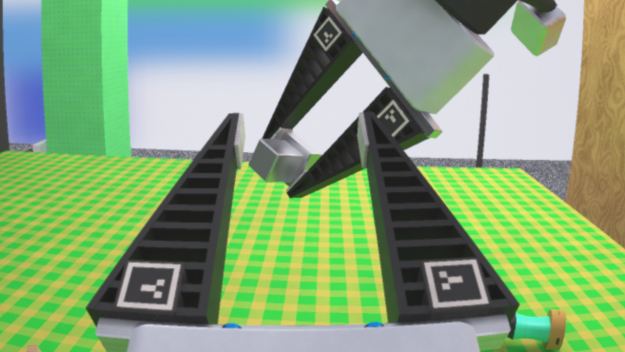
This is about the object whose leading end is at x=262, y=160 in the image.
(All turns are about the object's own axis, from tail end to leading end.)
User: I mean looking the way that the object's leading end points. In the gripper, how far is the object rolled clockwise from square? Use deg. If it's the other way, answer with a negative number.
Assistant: +19
